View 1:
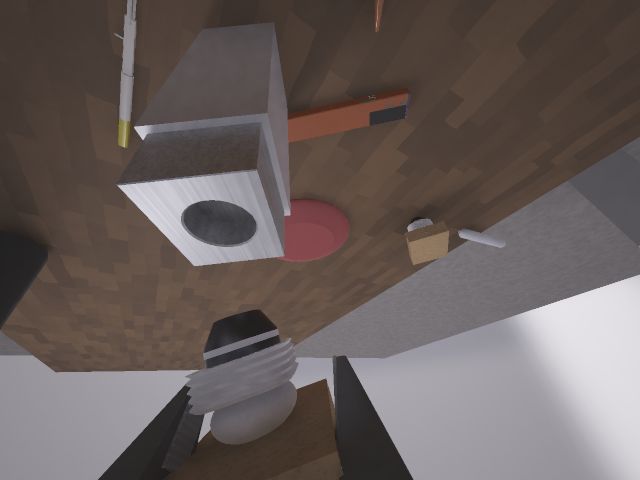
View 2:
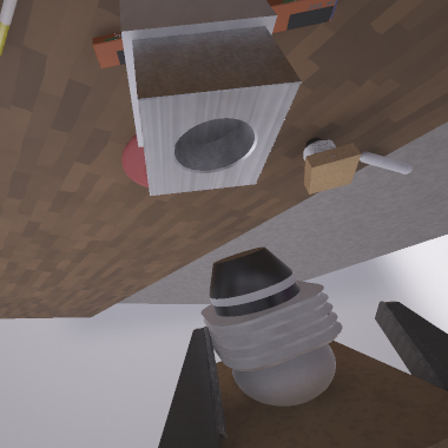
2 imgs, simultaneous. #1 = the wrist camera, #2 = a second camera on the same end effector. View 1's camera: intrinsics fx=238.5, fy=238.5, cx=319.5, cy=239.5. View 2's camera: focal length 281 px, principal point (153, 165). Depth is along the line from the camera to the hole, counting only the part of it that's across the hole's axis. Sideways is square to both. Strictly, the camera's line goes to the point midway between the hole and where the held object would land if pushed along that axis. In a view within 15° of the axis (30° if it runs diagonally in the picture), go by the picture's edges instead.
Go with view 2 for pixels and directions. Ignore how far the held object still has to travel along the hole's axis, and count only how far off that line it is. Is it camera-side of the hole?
No.
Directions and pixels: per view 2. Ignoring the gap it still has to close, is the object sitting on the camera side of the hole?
No
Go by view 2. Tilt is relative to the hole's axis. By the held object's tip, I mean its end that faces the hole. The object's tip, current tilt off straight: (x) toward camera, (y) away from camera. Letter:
x
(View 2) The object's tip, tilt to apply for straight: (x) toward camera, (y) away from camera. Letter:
y
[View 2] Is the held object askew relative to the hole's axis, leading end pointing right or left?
left
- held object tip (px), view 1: (237, 316)
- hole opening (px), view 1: (221, 226)
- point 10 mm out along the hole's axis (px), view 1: (216, 250)
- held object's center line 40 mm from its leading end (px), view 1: (266, 458)
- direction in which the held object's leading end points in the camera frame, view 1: [-0.31, -0.90, 0.30]
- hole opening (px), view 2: (214, 149)
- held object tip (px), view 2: (238, 255)
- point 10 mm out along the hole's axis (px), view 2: (223, 177)
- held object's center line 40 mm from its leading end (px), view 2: (304, 422)
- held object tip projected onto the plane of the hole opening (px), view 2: (217, 179)
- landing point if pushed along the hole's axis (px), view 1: (244, 251)
